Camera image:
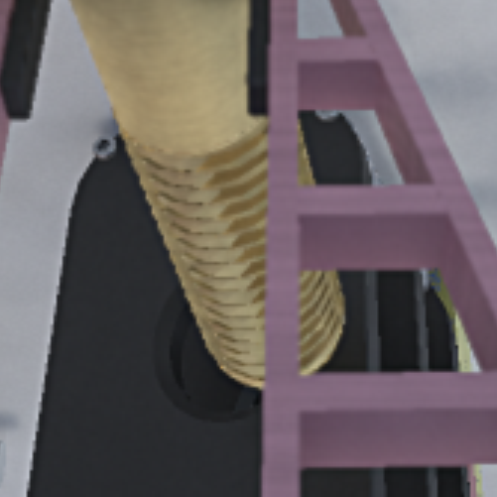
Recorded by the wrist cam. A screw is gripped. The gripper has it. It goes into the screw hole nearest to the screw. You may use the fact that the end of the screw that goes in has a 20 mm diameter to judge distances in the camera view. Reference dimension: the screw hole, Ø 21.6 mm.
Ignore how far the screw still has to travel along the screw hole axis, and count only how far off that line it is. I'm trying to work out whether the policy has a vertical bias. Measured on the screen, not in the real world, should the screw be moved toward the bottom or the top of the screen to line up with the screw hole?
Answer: Top
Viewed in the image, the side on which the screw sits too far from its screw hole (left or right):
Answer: Right
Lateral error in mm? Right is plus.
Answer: 10.6 mm
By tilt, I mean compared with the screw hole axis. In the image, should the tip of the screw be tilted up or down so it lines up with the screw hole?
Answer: up
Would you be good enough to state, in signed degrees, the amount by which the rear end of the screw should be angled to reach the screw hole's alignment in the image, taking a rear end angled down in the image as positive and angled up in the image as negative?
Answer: +3°
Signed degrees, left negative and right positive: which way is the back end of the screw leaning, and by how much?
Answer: +9°
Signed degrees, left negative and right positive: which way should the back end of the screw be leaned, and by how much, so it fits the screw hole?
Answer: -9°
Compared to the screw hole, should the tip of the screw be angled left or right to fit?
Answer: Right.
